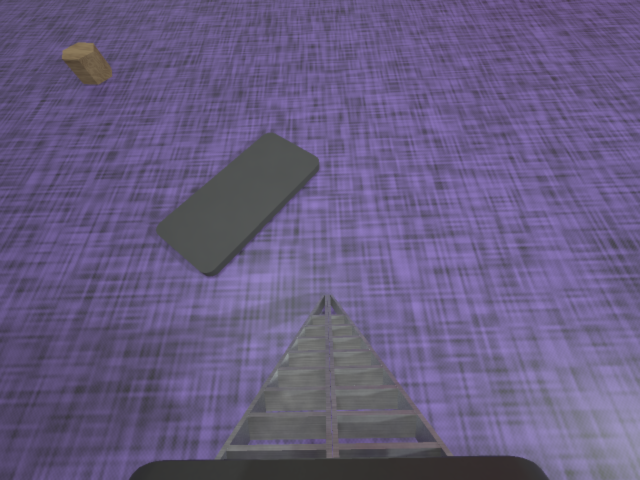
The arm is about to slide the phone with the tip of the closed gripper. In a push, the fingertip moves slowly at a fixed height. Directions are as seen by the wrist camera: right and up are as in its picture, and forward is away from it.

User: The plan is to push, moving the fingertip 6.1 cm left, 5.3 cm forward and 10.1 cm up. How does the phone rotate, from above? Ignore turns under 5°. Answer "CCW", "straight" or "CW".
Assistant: CCW
